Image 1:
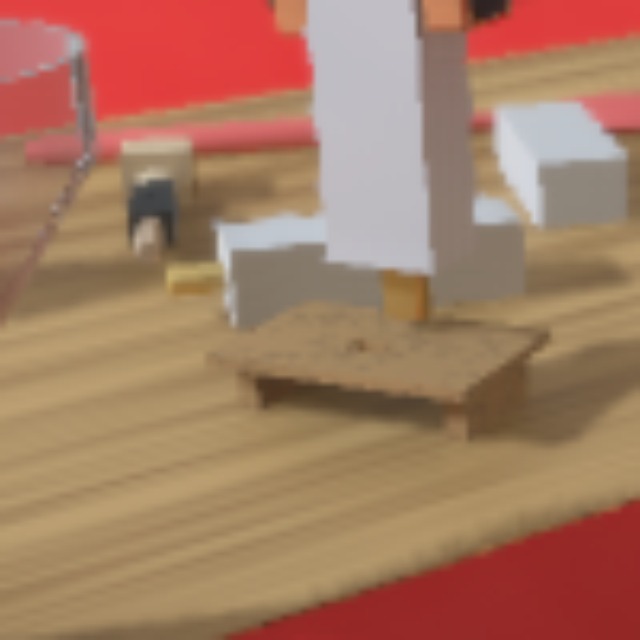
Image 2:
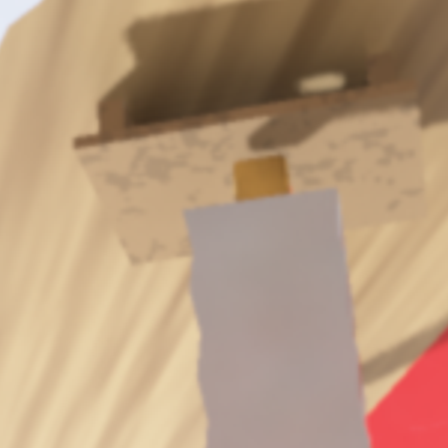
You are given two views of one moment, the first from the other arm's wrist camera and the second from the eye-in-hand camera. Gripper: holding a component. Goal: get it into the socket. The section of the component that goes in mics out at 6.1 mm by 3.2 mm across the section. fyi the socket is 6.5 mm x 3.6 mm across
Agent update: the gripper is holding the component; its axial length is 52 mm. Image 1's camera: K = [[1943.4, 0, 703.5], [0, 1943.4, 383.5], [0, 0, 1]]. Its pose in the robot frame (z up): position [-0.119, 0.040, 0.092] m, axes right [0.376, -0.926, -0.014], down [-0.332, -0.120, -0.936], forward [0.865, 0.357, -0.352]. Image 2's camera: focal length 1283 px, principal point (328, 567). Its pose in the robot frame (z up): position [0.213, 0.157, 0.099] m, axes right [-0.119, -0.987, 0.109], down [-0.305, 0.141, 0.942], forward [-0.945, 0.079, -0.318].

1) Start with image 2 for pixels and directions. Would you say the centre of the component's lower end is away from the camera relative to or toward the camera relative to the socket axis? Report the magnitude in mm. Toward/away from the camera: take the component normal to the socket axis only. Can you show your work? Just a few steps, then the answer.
Image 2: tip at (260, 165), socket at (262, 195)
Image 1: tip at (408, 316), socket at (370, 346)
Let g be the gap along the axis, d the offset away from image 2's camera, and s the offset to the right in image 2
s ≈ 0.1 mm
In image 2 it looks -3.2 mm out along the axis: 0.82 g + 0.57 d = -3.2
In image 1 it looks 3.7 mm out along the axis: 0.94 g - 0.26 d - 0.2 s = 3.7
Solving: g = 1.7 mm, d = -8.1 mm
Answer: toward, 8.1 mm

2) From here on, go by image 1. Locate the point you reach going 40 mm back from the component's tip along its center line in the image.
(386, 13)

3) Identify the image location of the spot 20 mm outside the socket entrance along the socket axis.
(359, 197)

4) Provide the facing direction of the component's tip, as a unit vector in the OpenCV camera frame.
[0.01, 0.94, 0.35]

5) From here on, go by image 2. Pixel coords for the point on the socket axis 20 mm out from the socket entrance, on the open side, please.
(278, 345)

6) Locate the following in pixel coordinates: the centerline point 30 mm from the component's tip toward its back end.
(286, 408)

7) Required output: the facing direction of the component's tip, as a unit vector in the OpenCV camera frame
[-0.11, -0.94, 0.32]

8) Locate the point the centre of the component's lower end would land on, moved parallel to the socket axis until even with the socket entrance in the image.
(258, 152)

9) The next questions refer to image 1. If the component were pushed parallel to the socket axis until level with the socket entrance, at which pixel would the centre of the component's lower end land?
(409, 328)
